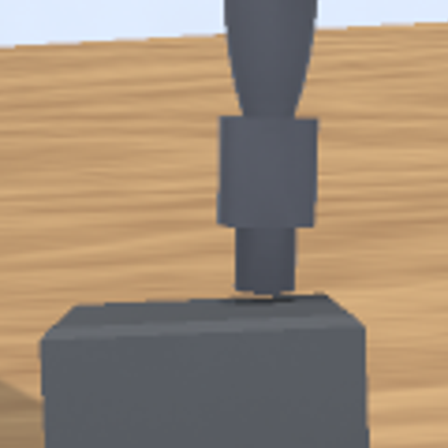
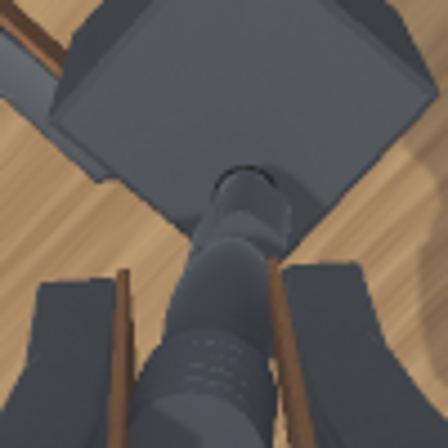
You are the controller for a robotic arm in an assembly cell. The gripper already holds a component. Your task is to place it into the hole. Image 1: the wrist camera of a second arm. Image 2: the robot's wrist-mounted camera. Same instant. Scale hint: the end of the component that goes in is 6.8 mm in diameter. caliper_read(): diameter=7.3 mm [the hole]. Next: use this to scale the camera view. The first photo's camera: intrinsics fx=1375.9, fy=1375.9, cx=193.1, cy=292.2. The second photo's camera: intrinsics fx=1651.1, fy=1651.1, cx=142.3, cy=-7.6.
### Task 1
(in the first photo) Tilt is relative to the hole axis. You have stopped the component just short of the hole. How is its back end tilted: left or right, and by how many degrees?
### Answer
Right, 4°

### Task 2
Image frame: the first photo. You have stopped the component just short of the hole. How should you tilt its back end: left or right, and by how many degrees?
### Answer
Left, 4°

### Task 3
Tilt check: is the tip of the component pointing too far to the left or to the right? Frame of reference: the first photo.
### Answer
left

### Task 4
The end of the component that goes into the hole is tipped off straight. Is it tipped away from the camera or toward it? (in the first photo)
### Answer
away
